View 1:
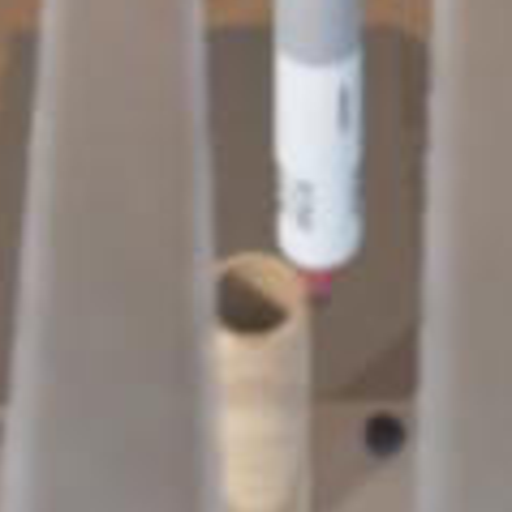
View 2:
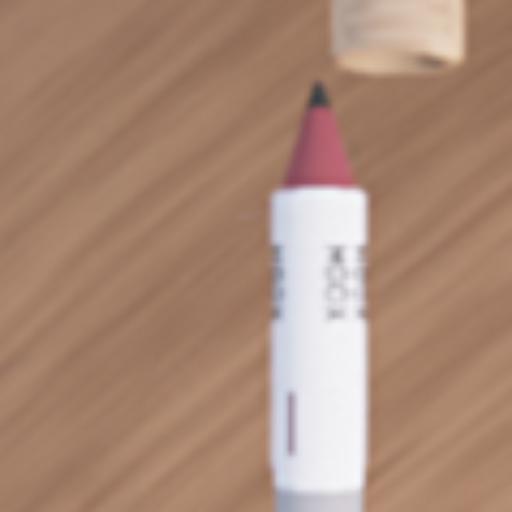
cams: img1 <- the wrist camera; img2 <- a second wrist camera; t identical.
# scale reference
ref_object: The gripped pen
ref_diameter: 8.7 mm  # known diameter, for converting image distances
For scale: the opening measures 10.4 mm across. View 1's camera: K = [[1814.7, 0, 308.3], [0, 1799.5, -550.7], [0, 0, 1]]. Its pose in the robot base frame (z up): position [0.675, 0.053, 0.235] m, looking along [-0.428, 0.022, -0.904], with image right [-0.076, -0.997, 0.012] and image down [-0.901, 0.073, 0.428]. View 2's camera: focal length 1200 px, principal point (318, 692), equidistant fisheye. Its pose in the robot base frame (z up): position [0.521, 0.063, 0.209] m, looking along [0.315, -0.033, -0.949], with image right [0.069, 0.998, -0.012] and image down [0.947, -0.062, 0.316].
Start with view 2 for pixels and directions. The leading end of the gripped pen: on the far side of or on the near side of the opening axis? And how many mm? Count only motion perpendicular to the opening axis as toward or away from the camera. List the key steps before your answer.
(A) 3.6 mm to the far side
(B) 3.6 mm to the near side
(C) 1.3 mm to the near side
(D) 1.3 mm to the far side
View 2: leading end at (318, 82), opening at (396, 62)
View 1: leading end at (319, 304), opening at (252, 297)
Let g be the gap along the axis, d the offset away from view 2's camera, and s the offset to the right in view 2
s ≈ -7.6 mm
In view 2 it looks 2.0 mm out along the axis: 0.98 g + 0.2 d + 0.01 s = 2.0
In view 1 it looks -1.1 mm out along the axis: 0.64 g + 0.77 d + 0.02 s = -1.1
Solving: g = 2.9 mm, d = -3.6 mm
Answer: B
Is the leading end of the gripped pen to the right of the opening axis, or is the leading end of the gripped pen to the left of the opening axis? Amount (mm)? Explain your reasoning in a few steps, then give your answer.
Leading end at (318, 82), opening at (396, 62)
Gap along the axis ≈ 2.9 mm
Pushed straight in, it lands at (318, 54)
Its miss has a component of 78.1 px left
Scale that way ≈ 10.27 px/mm
Offset = 78.1 / 10.27 = 7.6 mm
Answer: Left, 7.6 mm
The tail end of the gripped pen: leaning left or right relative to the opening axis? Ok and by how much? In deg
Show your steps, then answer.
Leading end at (318, 82)
30 mm back along its center line: (318, 384)
If it were straight, that would be at (318, 384)
The difference has a component of 0.0 px right
At about 10.24 px/mm, that's 0.0 / 10.24 = 0.0 mm
Its tail end leans asin(0.0 / 30) = 0° that way
Answer: 0 degrees
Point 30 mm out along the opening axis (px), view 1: (247, 105)
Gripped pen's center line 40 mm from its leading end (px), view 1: (318, 37)
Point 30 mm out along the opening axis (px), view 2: (395, 354)
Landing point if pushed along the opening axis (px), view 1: (319, 321)
